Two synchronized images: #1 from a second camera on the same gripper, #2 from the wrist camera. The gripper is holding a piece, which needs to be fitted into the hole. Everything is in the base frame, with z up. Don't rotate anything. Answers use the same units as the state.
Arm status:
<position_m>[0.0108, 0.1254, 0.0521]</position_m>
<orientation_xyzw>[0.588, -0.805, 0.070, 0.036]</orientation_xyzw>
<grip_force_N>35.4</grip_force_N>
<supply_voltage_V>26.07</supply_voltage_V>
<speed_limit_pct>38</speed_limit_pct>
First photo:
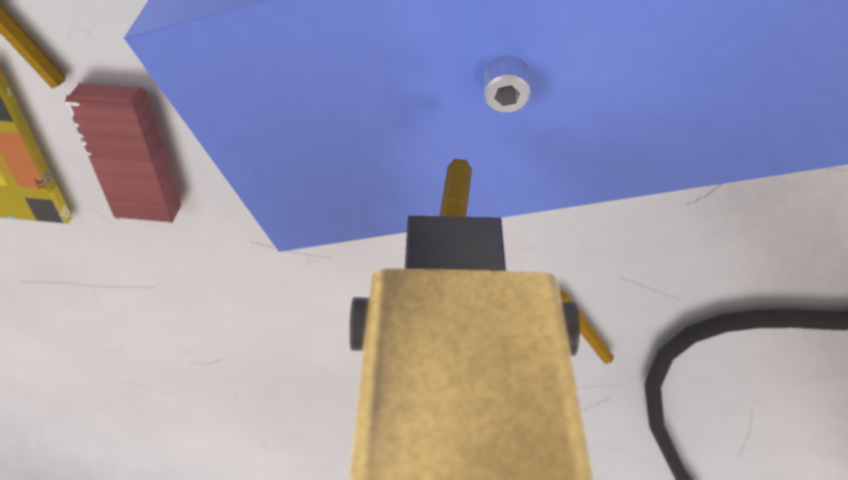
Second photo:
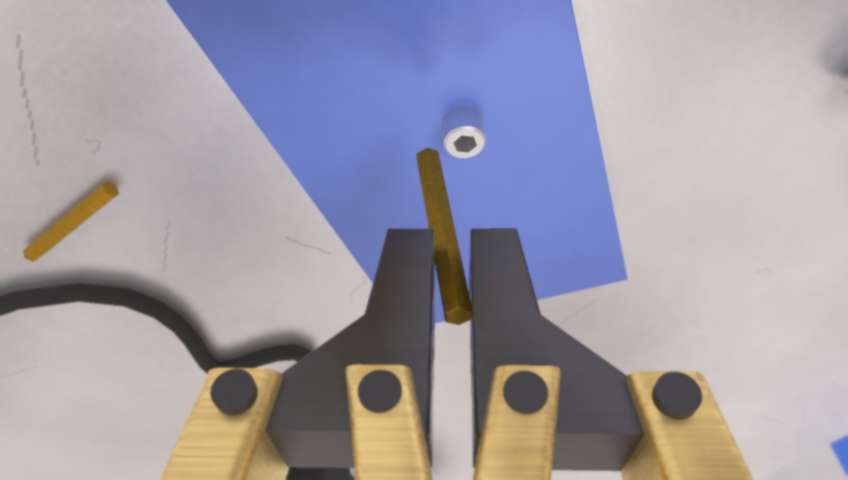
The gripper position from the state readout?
[0.0108, 0.1254, 0.0521]
